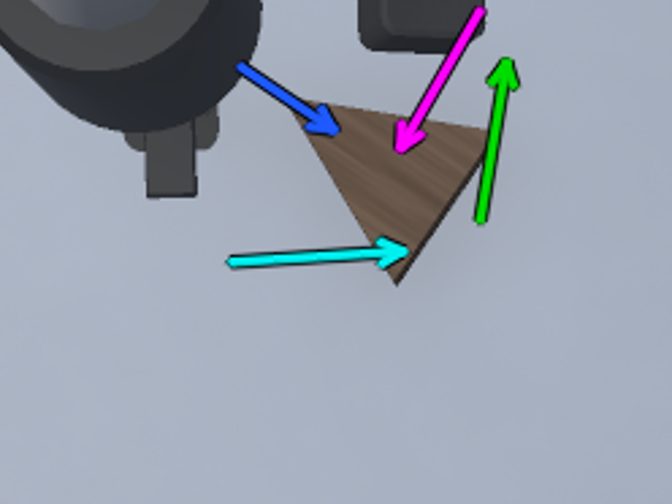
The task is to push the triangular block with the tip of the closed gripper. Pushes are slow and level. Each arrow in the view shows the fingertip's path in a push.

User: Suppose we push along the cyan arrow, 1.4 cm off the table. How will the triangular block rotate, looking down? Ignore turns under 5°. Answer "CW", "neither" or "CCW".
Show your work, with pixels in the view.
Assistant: The push goes from [231, 262] to [402, 251].
In the view, it goes mostly right.
The center of mass is at [392, 174].
The push's line passes below the center of mass.
Pushing right, below the center of mass, turns it counterclockwise.
Answer: CCW
